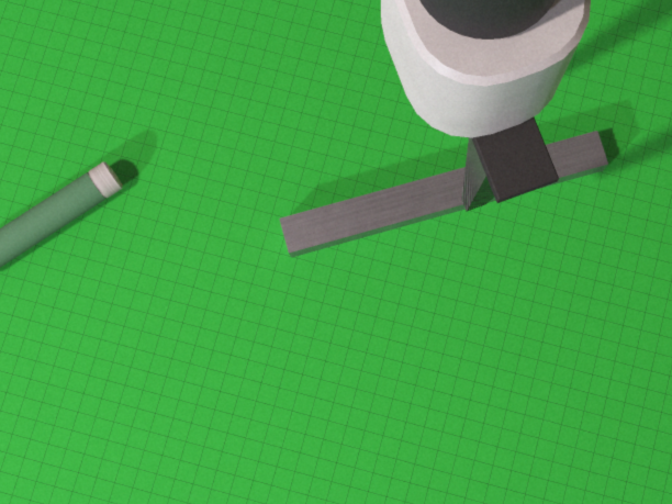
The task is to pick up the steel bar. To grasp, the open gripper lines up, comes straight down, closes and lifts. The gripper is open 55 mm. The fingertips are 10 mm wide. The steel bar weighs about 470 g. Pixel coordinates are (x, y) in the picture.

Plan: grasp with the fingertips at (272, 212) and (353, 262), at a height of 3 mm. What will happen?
It swings in the fingers, since they grip too far from its center of mass.
